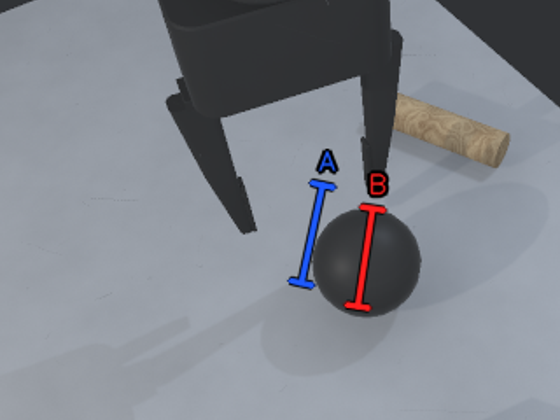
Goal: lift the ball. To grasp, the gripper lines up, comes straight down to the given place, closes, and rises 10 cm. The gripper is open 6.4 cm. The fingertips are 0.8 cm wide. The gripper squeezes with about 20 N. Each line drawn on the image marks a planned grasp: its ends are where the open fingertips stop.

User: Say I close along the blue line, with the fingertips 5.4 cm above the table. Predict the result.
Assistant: The fingers miss it, and close on air.
